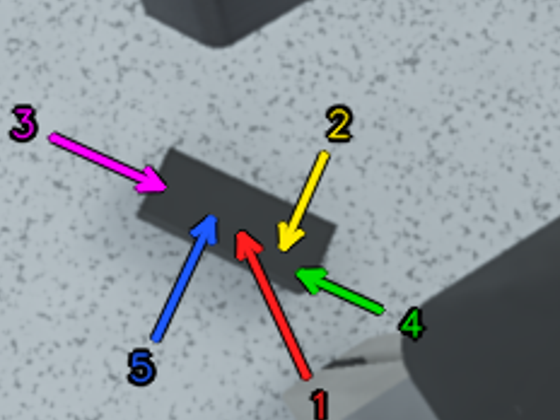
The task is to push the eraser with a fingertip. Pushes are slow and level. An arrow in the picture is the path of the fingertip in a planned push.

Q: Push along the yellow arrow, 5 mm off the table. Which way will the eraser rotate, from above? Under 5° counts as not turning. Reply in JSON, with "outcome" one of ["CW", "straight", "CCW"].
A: {"outcome": "CW"}

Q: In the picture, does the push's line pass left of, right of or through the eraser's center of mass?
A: Right of it

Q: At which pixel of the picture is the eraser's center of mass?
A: (234, 221)

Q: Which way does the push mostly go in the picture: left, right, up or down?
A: down

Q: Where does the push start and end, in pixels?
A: From (324, 154) to (283, 246)
